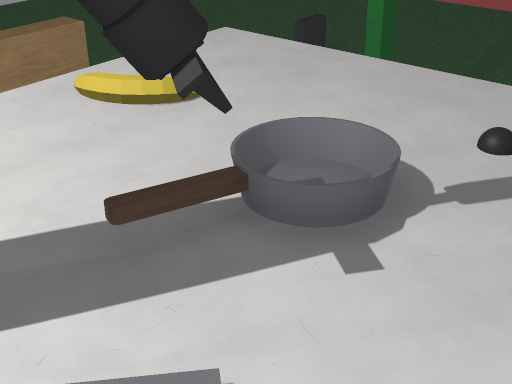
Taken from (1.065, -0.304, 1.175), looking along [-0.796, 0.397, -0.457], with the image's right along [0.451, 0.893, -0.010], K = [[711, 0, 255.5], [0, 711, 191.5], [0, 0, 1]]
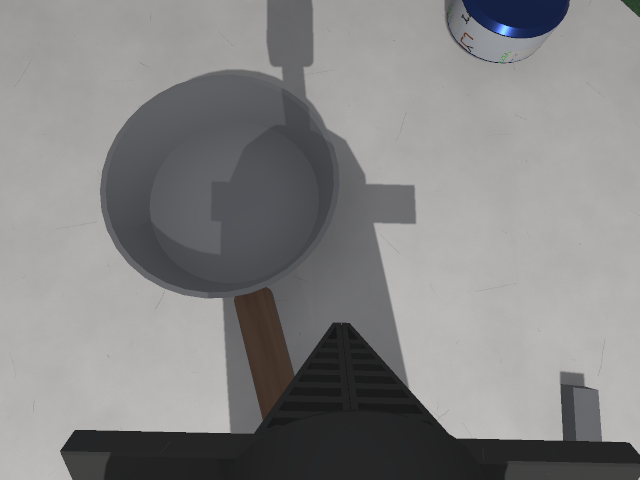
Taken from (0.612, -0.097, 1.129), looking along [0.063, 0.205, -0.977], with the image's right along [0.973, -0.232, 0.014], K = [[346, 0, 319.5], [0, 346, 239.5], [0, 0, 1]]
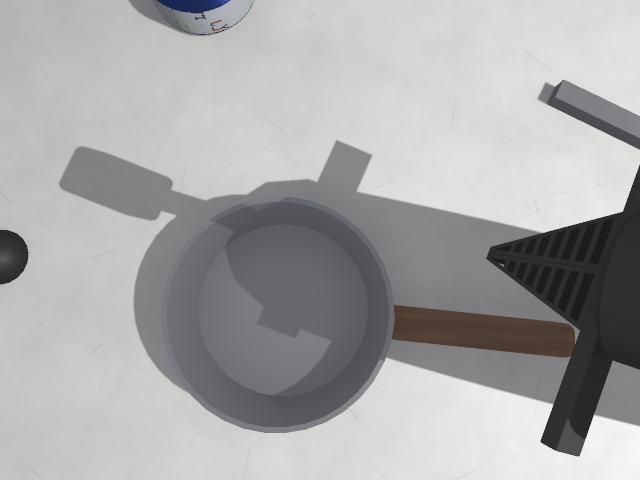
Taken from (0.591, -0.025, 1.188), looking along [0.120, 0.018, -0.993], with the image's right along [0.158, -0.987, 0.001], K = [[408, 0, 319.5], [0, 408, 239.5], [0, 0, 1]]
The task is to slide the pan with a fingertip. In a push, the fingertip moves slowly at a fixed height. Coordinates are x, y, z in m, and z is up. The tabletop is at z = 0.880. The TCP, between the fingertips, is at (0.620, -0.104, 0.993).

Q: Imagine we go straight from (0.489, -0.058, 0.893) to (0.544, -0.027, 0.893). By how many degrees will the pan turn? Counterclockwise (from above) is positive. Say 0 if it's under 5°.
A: 0
